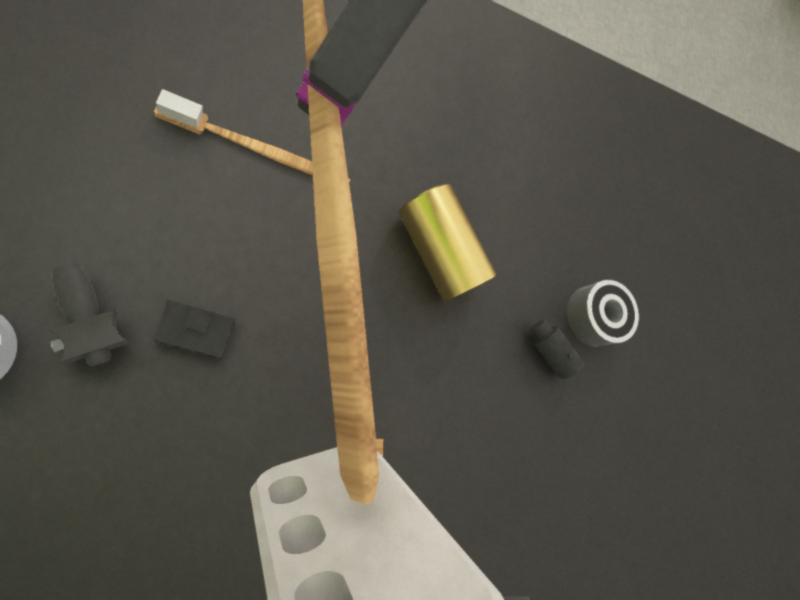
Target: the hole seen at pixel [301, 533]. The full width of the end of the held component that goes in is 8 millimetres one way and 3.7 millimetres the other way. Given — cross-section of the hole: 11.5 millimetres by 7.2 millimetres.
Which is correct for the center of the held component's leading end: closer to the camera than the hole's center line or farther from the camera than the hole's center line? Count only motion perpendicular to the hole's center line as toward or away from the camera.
closer
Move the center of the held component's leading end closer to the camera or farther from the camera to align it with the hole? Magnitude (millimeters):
farther, 3.0 mm
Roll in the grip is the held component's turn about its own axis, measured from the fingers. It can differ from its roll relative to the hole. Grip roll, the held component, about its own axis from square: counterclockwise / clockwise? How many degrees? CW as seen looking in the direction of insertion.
counterclockwise, 26°
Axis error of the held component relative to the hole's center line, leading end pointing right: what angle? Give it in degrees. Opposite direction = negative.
-5
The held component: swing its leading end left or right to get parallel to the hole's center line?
right
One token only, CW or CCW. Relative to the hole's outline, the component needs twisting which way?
CW
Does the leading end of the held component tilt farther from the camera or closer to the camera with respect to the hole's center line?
closer
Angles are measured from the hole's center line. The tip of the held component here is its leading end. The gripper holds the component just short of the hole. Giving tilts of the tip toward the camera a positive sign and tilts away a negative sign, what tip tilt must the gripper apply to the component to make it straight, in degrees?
-5°
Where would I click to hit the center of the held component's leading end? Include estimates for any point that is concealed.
(361, 499)
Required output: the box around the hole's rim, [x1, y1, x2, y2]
[278, 514, 325, 554]
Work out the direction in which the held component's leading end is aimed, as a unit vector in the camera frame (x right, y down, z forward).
[0.09, 1.00, 0.03]
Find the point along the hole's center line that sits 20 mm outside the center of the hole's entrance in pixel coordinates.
(278, 420)
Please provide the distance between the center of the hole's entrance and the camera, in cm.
9.5 cm
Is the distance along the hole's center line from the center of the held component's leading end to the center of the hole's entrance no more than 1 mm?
no
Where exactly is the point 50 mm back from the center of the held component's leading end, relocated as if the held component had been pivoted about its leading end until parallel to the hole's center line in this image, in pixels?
(305, 194)
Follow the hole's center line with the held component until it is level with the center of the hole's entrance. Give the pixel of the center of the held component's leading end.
(366, 524)
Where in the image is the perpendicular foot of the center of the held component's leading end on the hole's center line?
(296, 507)
